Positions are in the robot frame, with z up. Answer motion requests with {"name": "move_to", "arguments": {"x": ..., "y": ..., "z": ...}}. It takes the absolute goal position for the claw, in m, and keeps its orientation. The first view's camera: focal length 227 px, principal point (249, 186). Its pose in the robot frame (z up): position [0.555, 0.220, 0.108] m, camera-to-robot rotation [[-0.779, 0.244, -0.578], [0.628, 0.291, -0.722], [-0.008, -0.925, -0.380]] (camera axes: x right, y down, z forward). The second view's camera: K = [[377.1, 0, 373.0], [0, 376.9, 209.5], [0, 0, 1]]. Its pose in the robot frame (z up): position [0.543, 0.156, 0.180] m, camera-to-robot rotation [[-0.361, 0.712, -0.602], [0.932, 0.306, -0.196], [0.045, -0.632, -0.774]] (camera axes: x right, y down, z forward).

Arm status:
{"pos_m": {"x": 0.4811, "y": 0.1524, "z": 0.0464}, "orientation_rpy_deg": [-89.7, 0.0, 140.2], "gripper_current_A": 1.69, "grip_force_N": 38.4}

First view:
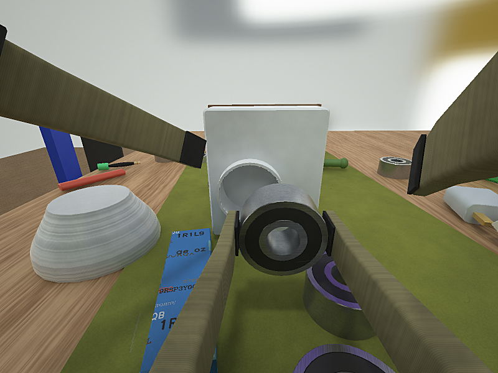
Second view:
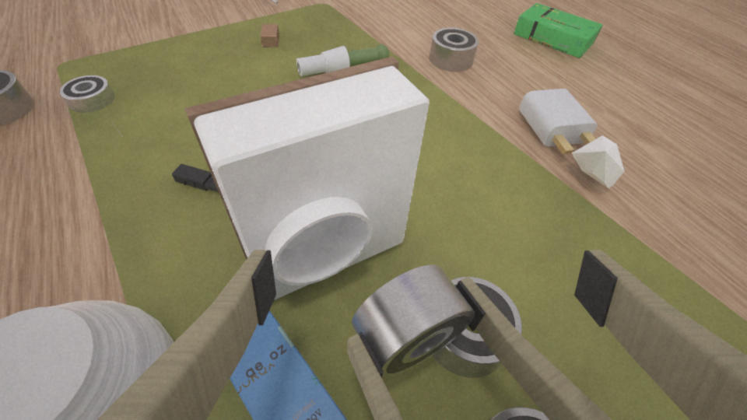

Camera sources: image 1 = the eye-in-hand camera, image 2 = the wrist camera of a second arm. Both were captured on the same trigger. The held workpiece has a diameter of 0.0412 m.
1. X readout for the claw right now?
0.4811
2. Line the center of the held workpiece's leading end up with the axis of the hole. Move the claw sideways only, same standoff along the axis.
{"name": "move_to", "arguments": {"x": 0.4932, "y": 0.1423, "z": 0.0447}}
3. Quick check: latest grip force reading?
38.4 N
